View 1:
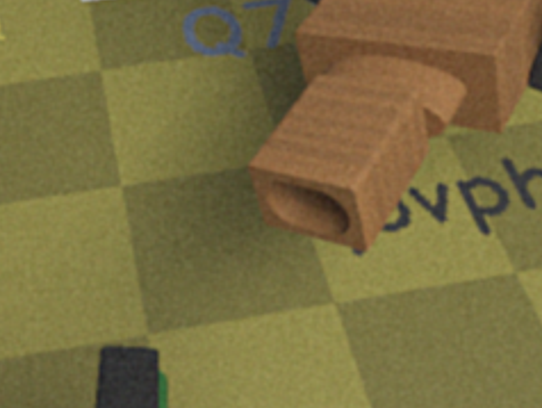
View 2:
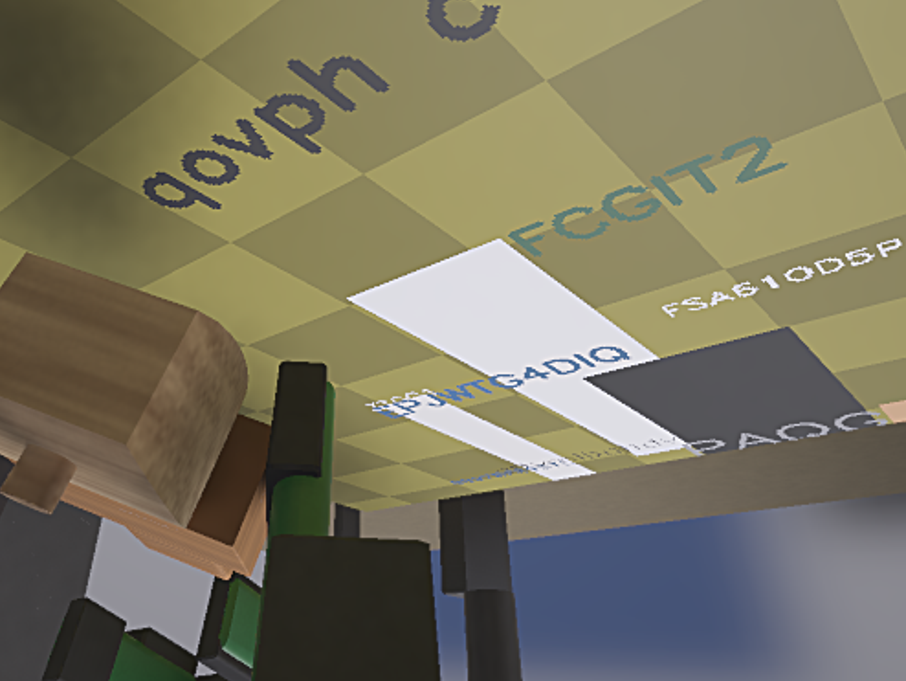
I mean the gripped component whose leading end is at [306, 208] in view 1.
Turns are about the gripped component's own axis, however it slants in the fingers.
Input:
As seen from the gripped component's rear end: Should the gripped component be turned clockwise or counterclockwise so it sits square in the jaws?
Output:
Counterclockwise
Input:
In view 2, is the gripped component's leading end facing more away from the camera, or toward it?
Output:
Away
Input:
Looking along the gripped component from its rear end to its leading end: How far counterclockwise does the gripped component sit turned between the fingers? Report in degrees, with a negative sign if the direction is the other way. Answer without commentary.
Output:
-18
